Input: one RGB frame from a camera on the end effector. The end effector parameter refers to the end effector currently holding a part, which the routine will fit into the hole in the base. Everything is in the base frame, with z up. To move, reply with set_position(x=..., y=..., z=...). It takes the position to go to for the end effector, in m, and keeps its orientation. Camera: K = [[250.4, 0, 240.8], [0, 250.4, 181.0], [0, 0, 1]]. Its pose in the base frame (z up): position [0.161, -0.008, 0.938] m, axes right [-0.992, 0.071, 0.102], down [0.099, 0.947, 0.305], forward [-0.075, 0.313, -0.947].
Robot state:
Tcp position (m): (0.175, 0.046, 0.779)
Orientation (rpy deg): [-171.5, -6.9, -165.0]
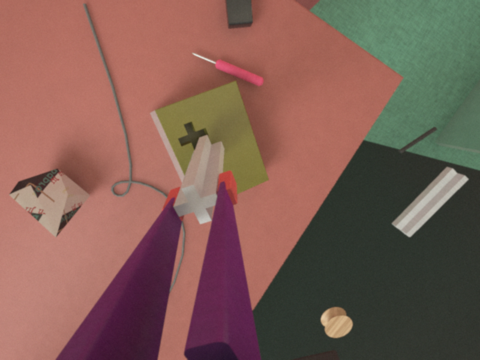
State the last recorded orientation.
[-171.5, -6.9, -165.0]
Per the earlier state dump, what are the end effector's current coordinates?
(0.175, 0.046, 0.779)
